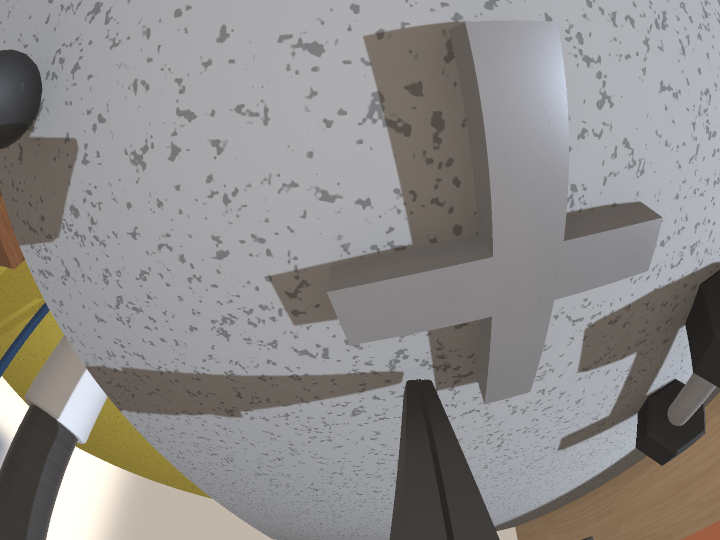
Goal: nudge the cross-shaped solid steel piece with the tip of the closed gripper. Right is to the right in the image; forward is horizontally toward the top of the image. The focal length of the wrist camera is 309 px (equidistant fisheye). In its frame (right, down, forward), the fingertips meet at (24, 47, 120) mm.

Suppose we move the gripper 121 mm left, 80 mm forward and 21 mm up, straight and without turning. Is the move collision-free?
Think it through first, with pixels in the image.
Path of the gripper's tip: (417, 384) to (38, 248)
Height above the table: 6 mm to 27 mm
Nothing is in the way.
Answer: Yes
